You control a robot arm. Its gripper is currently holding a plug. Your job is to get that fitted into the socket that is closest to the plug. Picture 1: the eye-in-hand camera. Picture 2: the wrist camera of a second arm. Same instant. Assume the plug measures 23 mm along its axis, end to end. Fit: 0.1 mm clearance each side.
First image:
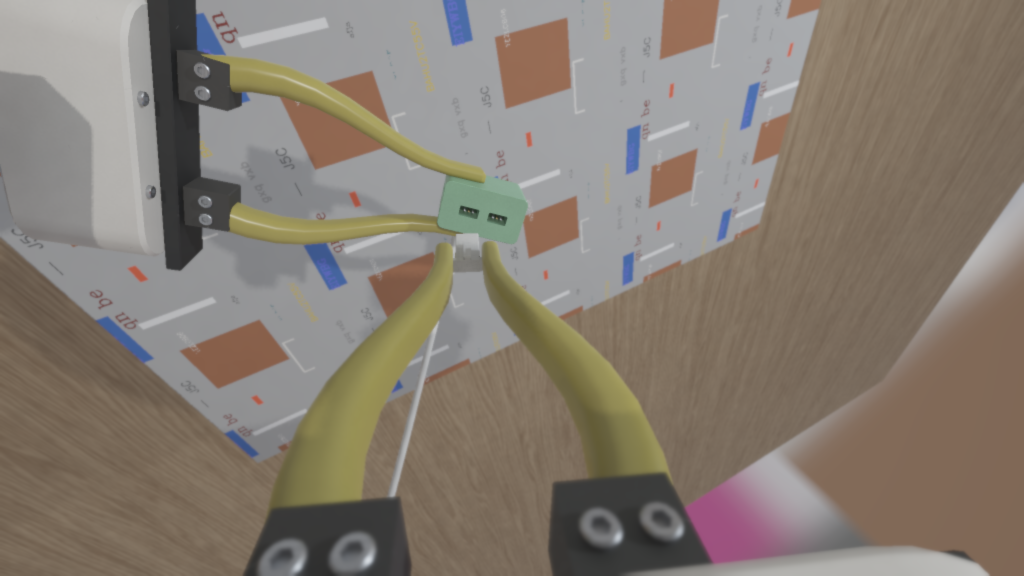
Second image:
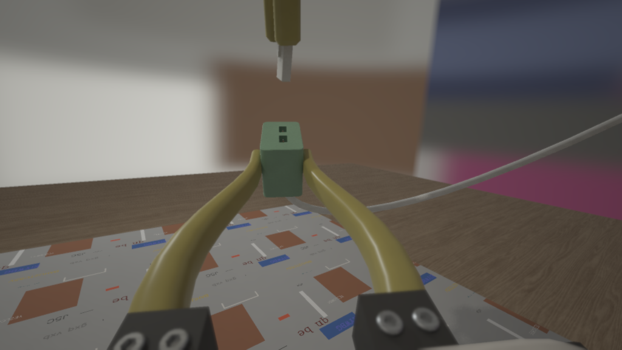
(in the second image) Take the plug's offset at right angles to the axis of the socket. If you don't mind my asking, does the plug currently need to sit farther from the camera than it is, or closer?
farther
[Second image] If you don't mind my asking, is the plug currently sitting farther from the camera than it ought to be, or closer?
closer
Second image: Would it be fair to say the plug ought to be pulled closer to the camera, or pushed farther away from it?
pushed
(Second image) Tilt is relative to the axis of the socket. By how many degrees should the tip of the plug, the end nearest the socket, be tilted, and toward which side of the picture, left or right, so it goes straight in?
5° to the right
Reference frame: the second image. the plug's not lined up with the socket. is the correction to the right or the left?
to the left
